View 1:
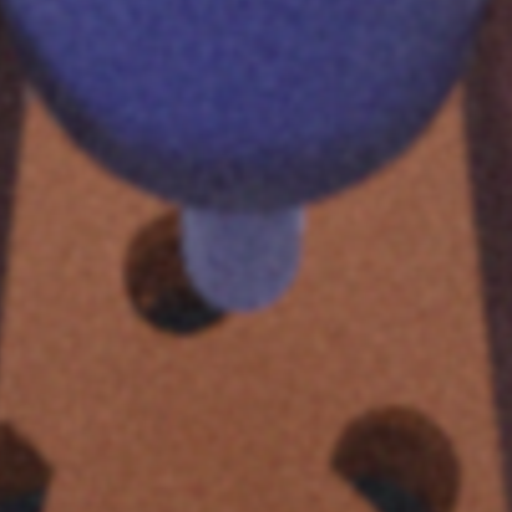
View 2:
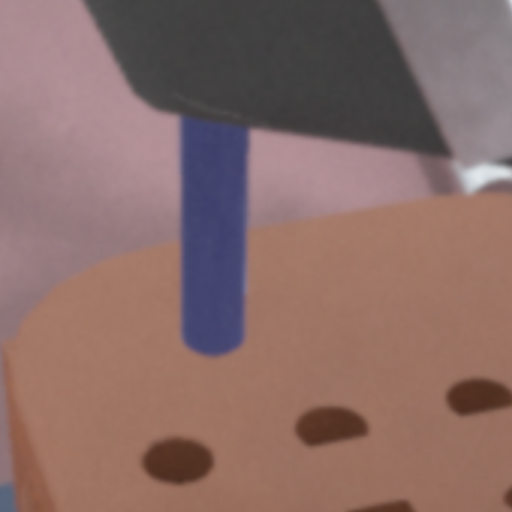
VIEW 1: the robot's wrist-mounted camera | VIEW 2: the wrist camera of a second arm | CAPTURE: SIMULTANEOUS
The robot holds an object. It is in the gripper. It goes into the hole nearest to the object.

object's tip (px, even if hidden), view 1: (243, 254)
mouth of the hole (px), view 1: (182, 271)
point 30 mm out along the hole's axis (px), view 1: (167, 98)
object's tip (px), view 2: (213, 342)
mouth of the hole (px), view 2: (178, 459)
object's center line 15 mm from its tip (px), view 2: (214, 181)
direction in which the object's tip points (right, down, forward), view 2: [0.02, 0.71, 0.70]
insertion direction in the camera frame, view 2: [0.02, 0.71, 0.70]
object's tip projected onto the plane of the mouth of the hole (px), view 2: (212, 445)
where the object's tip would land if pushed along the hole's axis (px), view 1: (243, 305)

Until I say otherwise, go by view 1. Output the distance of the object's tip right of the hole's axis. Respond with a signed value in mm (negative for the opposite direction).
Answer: 3

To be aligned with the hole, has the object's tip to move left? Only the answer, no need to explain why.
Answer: yes

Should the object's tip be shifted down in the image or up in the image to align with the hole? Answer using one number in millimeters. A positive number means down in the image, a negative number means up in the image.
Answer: -2

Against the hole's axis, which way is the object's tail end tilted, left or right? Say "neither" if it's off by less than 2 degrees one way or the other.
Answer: neither
